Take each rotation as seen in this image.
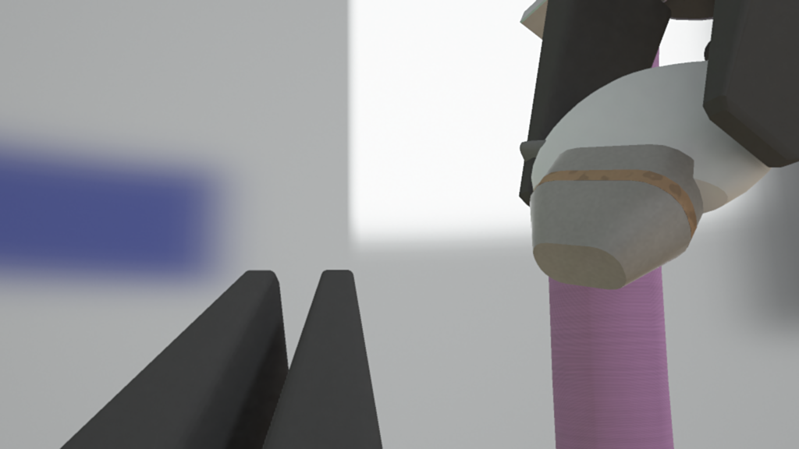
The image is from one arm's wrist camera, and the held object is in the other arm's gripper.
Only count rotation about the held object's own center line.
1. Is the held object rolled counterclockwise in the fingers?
No
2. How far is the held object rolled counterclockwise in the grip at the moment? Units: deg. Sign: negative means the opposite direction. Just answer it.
-25
